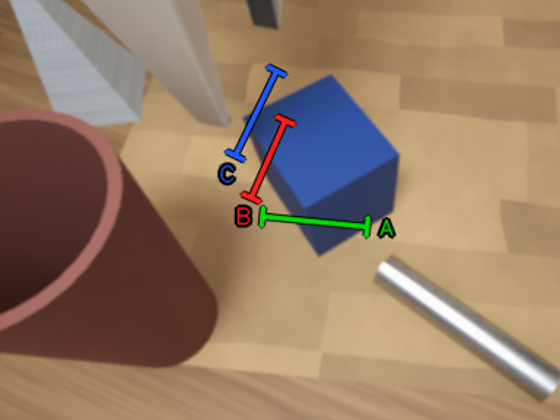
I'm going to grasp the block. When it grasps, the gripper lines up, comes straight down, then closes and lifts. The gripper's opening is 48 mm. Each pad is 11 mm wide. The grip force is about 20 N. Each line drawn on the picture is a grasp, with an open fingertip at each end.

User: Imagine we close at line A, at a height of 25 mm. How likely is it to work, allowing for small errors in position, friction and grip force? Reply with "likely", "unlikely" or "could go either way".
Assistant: unlikely
